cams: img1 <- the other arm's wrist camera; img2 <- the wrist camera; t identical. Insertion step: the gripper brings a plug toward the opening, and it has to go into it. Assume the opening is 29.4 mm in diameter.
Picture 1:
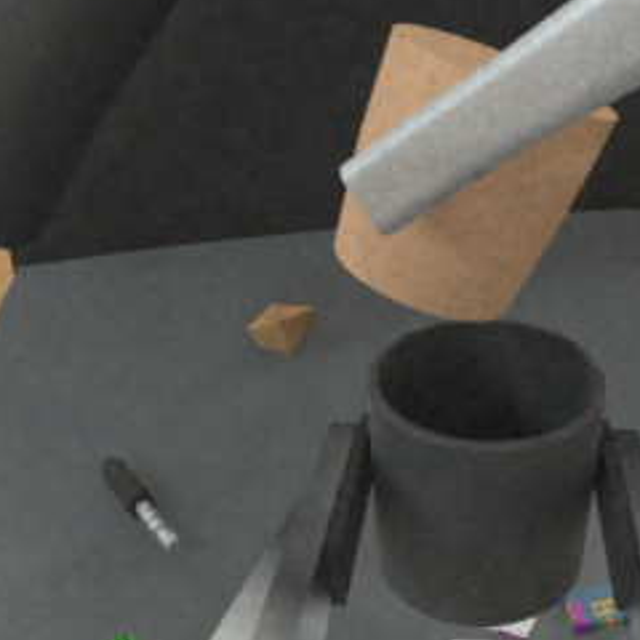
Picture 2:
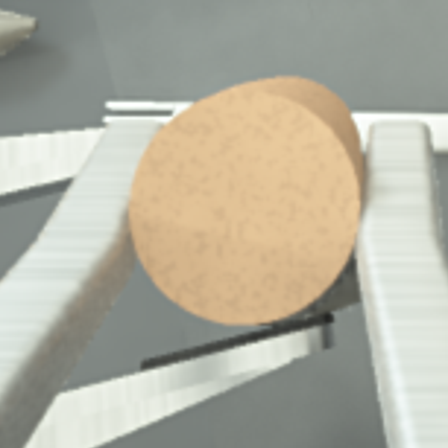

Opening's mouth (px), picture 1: (487, 375)
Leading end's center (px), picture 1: (422, 271)
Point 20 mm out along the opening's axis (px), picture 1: (492, 238)
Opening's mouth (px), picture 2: (271, 223)
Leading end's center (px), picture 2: (286, 152)
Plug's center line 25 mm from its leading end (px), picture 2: (252, 196)
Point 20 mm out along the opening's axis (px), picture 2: (224, 221)
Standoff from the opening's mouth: 11 mm
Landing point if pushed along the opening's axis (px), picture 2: (307, 158)
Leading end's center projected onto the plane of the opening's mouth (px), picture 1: (423, 341)

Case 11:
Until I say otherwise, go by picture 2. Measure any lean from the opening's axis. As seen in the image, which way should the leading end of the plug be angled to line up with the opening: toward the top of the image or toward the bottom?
bottom

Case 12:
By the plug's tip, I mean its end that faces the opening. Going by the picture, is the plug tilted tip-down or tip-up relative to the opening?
tip-up

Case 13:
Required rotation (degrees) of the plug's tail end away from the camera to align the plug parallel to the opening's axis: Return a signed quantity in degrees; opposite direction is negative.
13

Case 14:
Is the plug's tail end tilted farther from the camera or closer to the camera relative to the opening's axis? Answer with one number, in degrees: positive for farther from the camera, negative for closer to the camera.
-13

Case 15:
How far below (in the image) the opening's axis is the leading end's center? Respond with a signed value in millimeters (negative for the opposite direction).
-12

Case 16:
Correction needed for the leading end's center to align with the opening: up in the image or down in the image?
Down

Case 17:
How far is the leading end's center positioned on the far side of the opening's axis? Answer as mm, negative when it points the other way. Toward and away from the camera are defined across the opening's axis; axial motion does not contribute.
-4

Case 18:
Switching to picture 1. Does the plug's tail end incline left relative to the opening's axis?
No

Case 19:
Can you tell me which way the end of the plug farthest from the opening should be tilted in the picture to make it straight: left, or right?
Left
